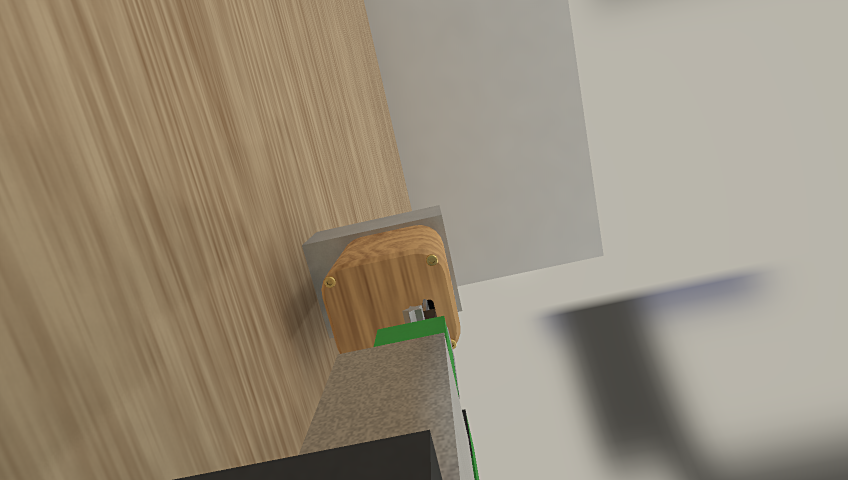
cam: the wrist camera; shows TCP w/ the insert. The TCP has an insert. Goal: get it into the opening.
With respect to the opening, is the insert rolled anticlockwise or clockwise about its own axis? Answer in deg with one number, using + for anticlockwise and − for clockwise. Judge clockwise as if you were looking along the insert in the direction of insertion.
0
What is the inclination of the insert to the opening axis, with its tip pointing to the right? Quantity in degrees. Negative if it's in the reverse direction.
+1
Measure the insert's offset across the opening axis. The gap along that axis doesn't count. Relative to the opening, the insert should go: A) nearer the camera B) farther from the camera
B
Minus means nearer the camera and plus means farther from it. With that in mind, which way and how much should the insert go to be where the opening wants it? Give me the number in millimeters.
+1.7 mm
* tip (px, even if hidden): (427, 311)
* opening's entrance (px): (431, 313)
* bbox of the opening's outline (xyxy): [425, 299, 438, 328]
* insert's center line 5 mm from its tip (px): (427, 315)
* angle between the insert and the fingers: 5 deg
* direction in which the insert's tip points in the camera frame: [0.02, -0.15, 0.99]
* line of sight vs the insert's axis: 18 deg
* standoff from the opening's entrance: 1.6 mm
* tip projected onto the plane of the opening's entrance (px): (427, 310)
